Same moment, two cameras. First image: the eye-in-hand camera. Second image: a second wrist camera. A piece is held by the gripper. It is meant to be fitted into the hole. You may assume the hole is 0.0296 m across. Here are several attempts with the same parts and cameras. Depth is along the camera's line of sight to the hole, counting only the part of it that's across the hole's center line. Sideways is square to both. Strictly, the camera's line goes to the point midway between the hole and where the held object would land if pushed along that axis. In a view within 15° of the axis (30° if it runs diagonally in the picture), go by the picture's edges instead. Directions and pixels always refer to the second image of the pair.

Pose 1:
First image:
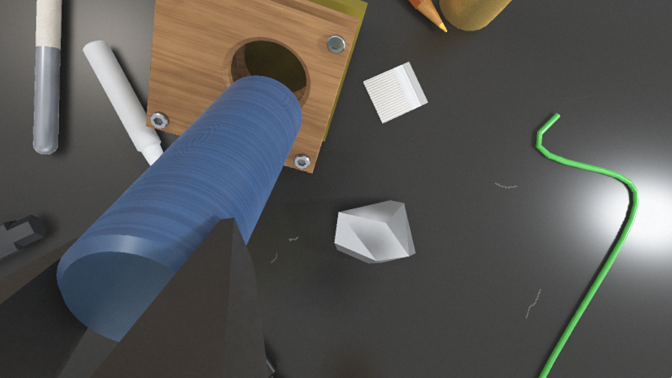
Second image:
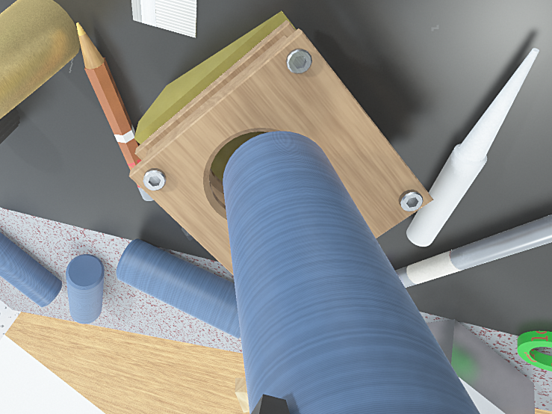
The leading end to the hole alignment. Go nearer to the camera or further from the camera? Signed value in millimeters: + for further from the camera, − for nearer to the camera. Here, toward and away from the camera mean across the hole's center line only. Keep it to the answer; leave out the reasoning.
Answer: 5.6

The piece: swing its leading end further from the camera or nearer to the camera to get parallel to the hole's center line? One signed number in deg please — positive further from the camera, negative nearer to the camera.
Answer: 1

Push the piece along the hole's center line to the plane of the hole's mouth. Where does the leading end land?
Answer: (268, 158)

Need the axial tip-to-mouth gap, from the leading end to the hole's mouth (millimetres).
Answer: 12.0 mm

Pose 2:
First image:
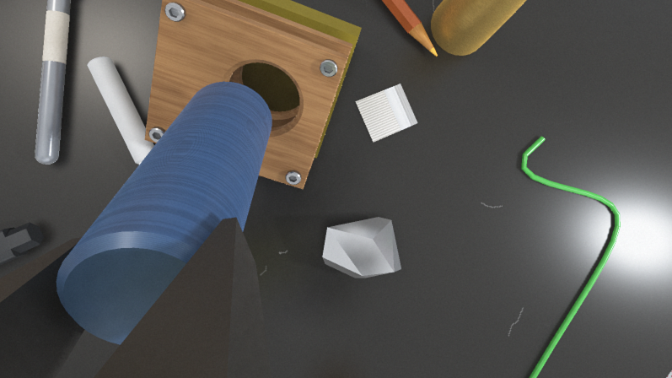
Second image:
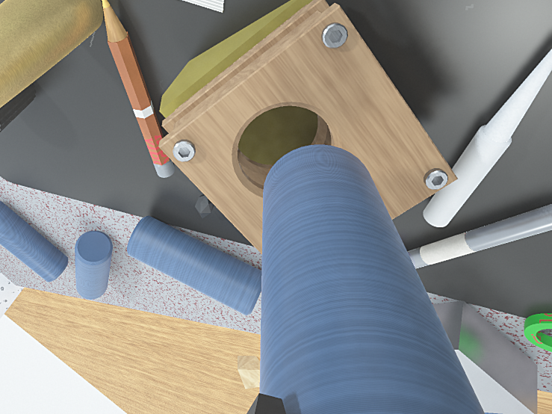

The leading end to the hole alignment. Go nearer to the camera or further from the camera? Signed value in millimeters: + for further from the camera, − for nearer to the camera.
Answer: -5.0

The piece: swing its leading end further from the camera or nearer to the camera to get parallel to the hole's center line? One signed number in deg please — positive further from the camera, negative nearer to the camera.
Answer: -6

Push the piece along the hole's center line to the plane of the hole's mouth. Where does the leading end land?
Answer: (302, 162)

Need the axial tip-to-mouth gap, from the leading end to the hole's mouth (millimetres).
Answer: 17.1 mm
